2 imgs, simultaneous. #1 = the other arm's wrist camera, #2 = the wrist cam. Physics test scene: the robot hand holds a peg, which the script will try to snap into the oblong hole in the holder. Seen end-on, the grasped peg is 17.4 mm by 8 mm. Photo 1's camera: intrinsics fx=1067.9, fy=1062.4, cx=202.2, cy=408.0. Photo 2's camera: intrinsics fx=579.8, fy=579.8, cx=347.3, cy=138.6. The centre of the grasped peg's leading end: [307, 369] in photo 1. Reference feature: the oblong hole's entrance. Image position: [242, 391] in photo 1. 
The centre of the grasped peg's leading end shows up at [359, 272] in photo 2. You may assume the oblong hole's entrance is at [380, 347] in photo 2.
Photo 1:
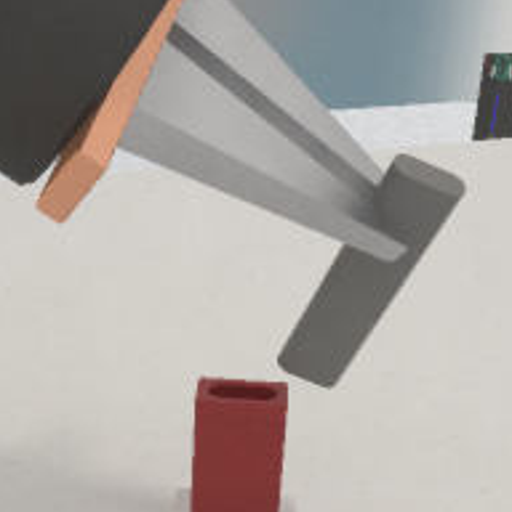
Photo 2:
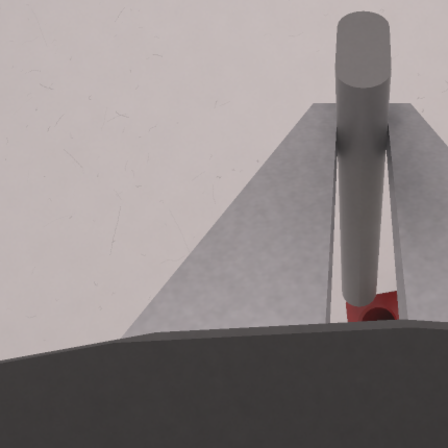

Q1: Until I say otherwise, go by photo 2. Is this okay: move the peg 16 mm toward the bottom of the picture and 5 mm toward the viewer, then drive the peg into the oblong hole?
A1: No. Tilt the peg's tail end 24.6° toward the bottom of the picture and 17.6° away from the viewer, pivoting on its tip. Twist it 4.0° anticlockwise, as seen from its tail end. Then make that move, and slide it straight in.

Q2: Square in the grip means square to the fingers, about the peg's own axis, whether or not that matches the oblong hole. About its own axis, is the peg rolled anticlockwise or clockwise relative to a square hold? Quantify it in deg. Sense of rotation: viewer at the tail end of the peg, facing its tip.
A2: 0.6° clockwise

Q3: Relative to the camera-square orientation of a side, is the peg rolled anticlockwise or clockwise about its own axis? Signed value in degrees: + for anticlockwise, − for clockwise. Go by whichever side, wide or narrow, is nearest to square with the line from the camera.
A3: 0.5
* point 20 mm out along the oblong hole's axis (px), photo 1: [246, 321]
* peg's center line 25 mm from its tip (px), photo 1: [346, 306]
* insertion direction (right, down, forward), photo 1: [-0.04, 0.90, 0.43]
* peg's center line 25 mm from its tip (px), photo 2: [360, 212]
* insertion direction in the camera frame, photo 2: [0.38, 0.32, 0.87]
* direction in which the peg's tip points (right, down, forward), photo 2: [0.01, 0.66, 0.75]
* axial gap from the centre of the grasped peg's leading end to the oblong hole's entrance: 7 mm
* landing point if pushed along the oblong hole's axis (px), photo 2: [370, 275]
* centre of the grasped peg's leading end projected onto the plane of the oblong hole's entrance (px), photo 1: [305, 394]

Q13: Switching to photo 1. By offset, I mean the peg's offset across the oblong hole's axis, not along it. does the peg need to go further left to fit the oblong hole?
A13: yes

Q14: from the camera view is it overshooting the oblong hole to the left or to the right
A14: to the right
